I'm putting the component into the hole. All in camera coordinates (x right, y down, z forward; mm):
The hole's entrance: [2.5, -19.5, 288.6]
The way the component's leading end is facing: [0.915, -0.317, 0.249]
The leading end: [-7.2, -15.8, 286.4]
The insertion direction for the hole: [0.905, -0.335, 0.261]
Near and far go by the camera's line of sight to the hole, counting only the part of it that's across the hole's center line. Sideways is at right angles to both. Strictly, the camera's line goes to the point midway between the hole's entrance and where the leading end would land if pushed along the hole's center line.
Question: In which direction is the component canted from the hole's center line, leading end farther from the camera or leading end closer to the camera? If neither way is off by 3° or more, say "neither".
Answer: neither
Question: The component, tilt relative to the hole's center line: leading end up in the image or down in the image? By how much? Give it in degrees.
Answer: 1° down
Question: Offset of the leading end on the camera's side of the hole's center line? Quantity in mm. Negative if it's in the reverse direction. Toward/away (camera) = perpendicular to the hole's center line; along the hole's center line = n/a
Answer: -0.5
